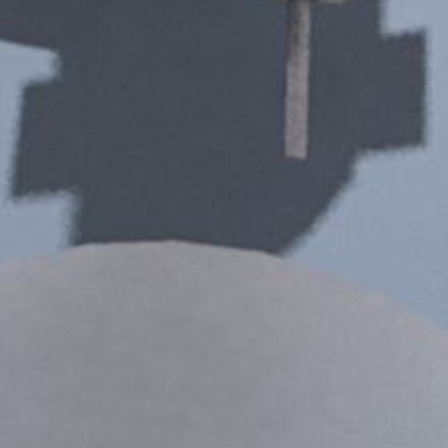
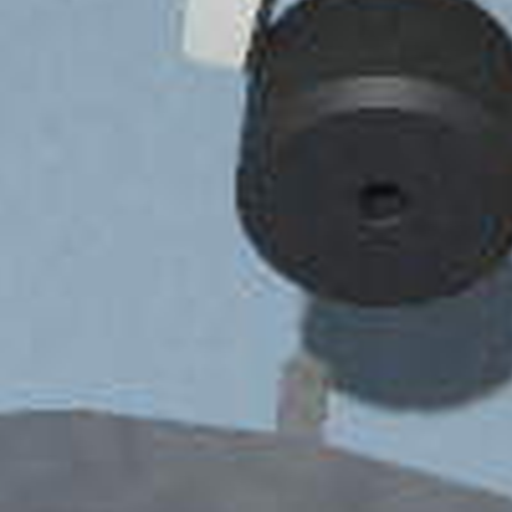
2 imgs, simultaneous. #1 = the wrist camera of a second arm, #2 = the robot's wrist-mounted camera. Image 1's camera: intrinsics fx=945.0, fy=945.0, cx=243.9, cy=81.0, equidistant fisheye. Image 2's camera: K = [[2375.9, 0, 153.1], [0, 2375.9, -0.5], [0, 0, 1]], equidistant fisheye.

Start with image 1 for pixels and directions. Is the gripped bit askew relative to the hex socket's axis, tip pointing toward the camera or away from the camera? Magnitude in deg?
0 degrees
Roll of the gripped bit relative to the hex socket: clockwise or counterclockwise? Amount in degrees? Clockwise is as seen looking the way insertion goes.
Can't tell exactly from this view: somewhere between 14 degrees clockwise and 16 degrees counterclockwise. A closer look or another angle would help.
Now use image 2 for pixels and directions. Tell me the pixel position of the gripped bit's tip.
[305, 371]
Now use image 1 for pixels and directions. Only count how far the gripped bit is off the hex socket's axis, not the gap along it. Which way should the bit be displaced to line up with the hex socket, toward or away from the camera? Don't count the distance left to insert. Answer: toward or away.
toward
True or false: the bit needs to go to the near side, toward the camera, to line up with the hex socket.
True
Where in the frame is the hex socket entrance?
[260, 273]
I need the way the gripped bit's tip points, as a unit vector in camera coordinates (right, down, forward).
[-0.04, 0.98, -0.20]
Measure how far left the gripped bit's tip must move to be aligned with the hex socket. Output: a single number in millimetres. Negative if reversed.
5
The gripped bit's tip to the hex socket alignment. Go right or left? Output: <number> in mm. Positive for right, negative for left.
-5
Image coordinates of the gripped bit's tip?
[294, 159]
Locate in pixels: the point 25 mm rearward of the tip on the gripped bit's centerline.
[298, 17]
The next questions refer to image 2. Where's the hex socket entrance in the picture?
[381, 203]
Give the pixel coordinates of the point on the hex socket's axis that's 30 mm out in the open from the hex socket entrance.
[368, 469]
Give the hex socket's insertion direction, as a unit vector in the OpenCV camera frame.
[0.10, -0.56, 0.82]
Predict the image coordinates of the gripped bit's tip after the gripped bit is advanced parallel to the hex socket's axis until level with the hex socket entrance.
[318, 206]
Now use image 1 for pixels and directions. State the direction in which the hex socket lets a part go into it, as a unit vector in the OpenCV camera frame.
[-0.04, 0.98, -0.20]
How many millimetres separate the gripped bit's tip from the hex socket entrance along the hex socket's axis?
19 mm
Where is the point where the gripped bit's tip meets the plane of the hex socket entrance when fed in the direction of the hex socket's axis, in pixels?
[290, 274]
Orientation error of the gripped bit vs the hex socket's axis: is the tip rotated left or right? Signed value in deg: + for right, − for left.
0
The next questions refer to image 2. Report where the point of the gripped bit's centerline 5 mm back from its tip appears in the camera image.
[301, 417]
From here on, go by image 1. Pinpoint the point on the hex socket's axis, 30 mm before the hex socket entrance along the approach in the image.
[267, 96]
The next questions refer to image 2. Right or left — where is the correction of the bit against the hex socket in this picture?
Right
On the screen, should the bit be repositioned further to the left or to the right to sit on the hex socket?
It should be repositioned further to the right.
